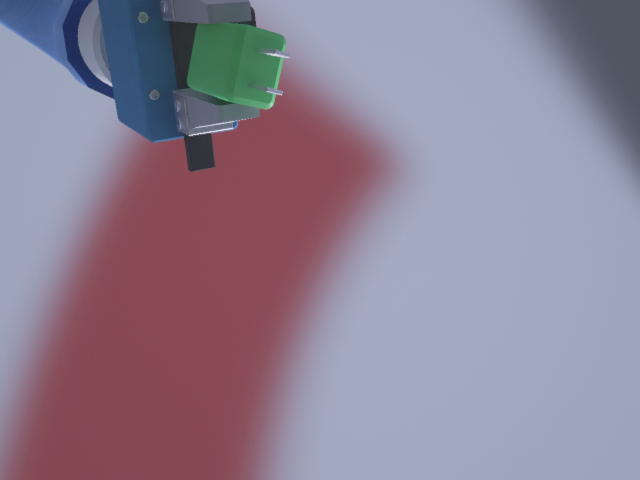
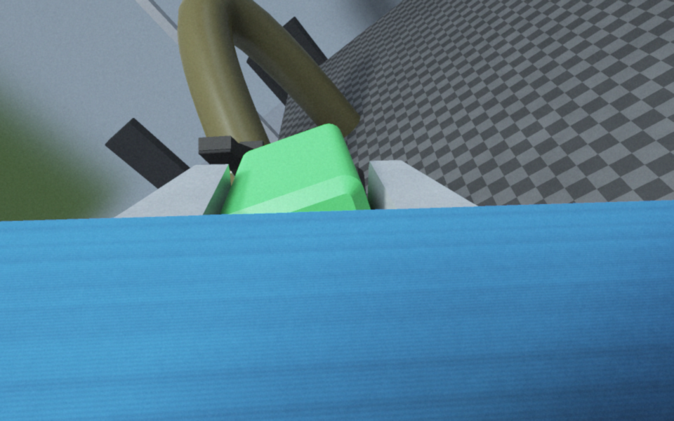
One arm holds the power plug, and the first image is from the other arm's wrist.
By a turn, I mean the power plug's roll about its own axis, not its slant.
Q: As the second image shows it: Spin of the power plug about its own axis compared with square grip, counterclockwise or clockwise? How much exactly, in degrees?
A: 18.6 degrees counterclockwise
